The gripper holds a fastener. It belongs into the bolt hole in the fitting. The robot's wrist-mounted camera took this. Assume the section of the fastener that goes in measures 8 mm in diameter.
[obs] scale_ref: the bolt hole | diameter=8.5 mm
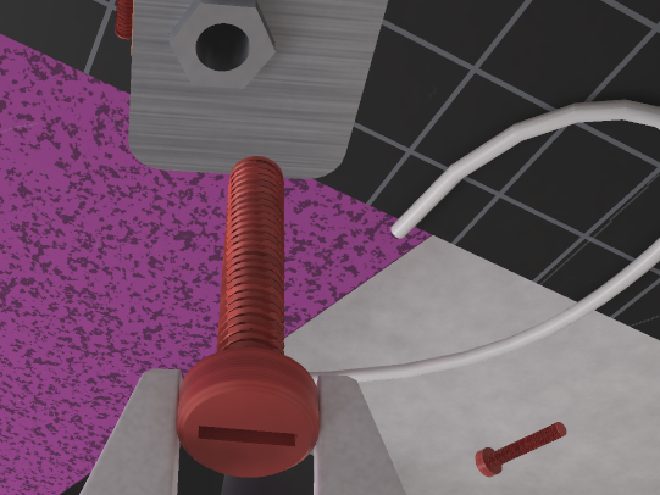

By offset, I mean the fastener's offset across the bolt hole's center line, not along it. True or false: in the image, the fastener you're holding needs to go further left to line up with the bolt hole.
True
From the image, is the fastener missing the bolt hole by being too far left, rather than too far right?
No
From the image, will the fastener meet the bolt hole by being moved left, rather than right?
Yes
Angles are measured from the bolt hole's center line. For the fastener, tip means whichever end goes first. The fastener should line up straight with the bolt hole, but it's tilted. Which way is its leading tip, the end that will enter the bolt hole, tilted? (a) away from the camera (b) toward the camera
a
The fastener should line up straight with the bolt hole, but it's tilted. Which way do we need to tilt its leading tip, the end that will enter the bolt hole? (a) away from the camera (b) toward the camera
b
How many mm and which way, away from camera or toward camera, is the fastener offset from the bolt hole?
2.7 mm away from the camera.
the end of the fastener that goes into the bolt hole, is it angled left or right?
right
